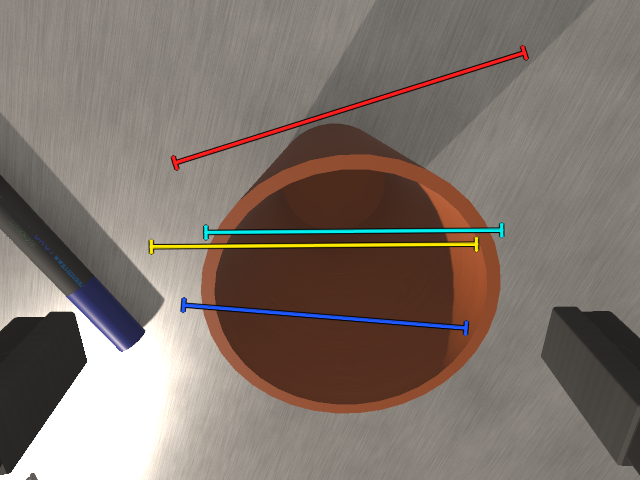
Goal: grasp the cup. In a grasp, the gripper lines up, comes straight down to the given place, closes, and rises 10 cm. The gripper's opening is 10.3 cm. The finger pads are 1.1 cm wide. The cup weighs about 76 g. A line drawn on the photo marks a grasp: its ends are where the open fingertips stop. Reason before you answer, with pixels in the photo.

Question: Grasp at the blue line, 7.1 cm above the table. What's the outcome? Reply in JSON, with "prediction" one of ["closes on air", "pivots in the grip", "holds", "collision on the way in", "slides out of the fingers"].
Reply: Open fingertips: (183, 305) and (465, 328)
Way in: clear.
The fingers overlap it by 3.6 cm from their tips.
They meet a corner or a slope.
That's too steep for friction to hold.
Answer: {"prediction": "slides out of the fingers"}
